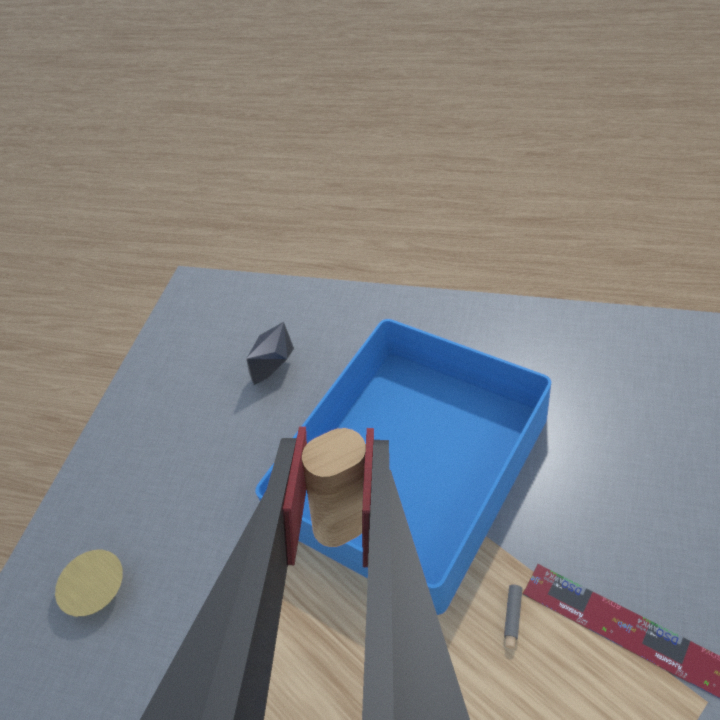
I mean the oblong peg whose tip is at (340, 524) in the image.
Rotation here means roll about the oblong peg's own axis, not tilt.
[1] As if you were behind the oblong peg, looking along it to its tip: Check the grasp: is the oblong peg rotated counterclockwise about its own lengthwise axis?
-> Yes

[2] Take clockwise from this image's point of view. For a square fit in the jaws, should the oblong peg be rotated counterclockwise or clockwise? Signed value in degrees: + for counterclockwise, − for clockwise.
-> -31

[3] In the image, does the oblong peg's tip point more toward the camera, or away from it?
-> Away

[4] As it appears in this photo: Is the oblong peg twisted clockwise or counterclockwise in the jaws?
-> Counterclockwise
